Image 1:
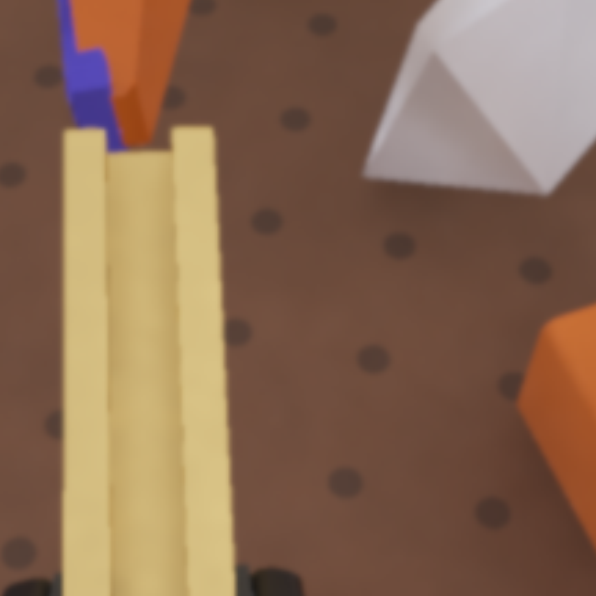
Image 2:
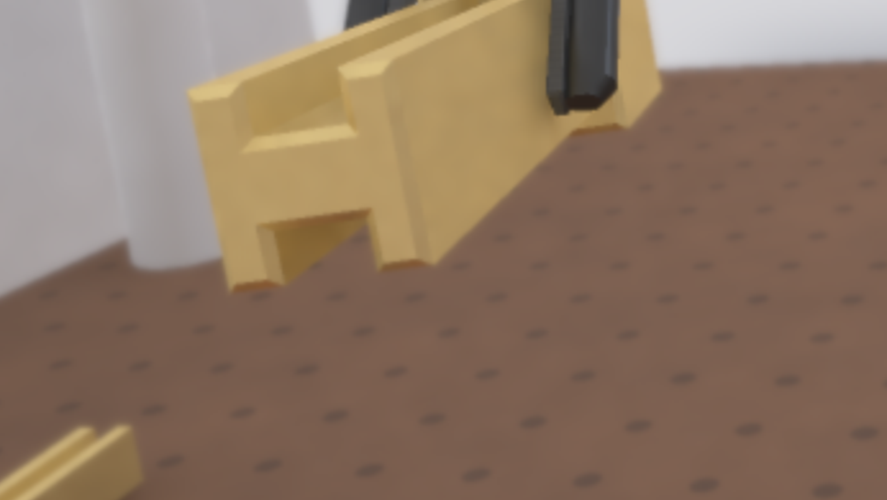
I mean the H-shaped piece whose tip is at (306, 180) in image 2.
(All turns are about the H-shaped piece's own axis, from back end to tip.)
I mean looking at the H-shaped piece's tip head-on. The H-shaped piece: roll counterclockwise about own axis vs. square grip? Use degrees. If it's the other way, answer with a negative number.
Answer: +3
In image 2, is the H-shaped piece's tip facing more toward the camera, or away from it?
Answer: Toward
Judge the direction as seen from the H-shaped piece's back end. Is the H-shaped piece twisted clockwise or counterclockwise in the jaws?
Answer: Clockwise
